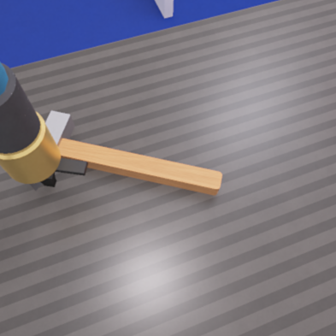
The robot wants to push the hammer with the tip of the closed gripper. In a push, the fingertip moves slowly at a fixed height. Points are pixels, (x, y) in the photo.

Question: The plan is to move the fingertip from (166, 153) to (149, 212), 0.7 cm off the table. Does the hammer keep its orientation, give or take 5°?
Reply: No.
